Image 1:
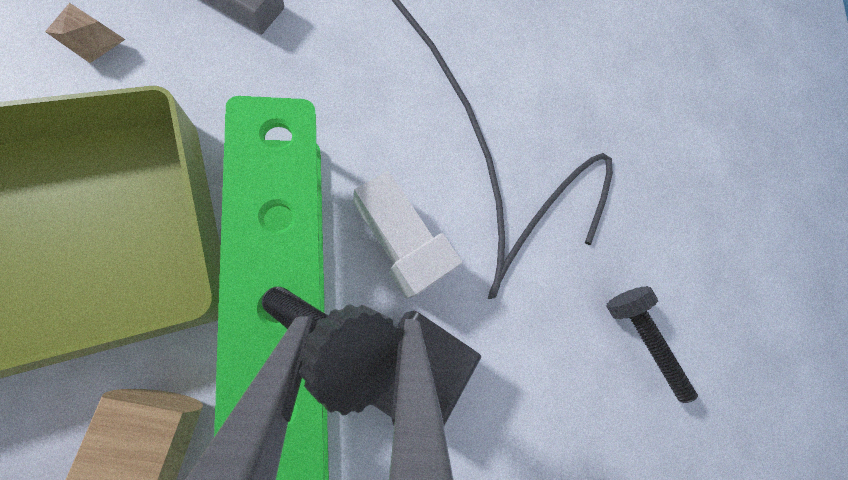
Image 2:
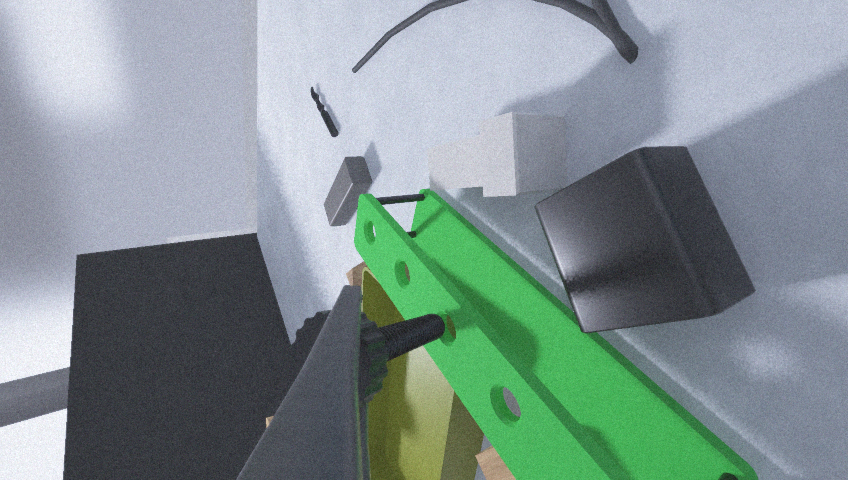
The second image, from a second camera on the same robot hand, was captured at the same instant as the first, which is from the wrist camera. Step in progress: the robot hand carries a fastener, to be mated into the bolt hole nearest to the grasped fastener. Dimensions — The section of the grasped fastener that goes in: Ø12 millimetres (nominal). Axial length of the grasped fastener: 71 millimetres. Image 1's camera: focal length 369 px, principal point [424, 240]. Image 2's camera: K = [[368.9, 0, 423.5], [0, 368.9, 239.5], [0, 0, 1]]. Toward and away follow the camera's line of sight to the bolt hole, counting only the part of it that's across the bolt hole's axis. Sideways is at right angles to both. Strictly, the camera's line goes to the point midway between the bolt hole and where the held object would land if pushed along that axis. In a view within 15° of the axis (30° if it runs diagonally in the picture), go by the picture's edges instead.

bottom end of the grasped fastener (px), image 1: [275, 299]
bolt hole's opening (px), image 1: [276, 307]
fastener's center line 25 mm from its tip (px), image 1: [298, 316]
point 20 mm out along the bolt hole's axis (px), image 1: [268, 304]
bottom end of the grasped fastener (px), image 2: [433, 326]
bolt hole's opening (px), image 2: [445, 328]
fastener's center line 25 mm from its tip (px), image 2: [407, 335]
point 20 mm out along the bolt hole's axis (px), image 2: [406, 341]
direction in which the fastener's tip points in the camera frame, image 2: [0.43, 0.07, 0.90]
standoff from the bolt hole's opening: 4.4 mm
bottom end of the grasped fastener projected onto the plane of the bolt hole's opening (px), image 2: [441, 323]
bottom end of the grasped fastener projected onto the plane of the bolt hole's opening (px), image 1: [277, 300]
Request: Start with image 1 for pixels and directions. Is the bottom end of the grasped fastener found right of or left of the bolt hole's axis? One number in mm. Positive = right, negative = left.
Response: 0.0
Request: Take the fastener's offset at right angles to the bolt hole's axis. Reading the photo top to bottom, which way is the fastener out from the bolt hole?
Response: Toward the top
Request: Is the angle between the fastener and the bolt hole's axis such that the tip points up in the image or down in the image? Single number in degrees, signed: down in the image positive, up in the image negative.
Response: -17.1
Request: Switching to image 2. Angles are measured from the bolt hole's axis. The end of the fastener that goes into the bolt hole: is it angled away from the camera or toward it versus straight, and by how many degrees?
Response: Away from the camera, 33.9°
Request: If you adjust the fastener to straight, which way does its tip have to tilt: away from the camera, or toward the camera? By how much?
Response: Toward the camera, 33.9 degrees
